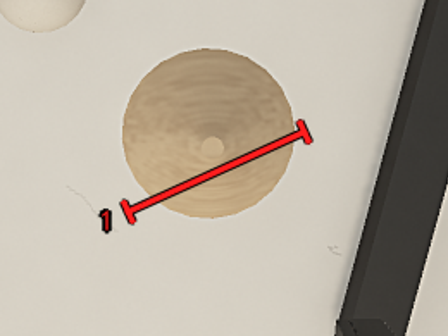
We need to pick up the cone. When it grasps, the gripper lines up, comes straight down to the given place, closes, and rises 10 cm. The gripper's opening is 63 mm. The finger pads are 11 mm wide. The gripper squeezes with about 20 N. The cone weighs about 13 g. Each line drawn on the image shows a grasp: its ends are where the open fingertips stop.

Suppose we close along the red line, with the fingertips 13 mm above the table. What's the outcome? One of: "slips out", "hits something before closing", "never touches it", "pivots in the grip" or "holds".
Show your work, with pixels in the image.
Open fingertips: (128, 211) and (304, 132)
Way in: clear.
The fingers overlap it by 8 mm from their tips.
They meet a corner or a slope.
That's too steep for friction to hold.
Answer: slips out
